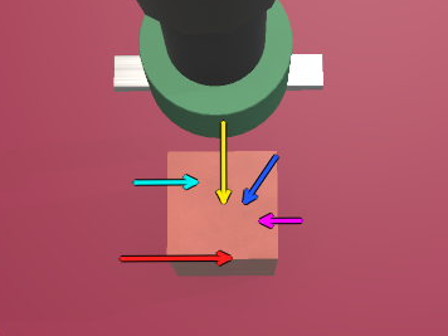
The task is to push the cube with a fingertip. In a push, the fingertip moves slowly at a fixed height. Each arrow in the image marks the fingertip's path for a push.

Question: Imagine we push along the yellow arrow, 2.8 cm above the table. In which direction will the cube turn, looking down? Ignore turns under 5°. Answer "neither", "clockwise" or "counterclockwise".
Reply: neither
